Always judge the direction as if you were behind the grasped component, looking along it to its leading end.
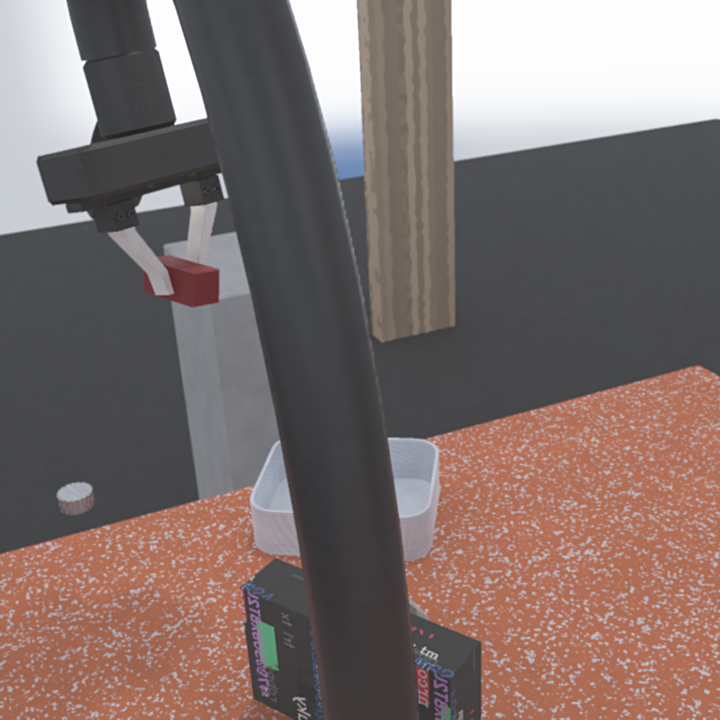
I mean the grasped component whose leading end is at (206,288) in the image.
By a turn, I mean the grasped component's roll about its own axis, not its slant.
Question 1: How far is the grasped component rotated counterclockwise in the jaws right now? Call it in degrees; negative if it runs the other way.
10
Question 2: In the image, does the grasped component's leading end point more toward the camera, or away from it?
toward
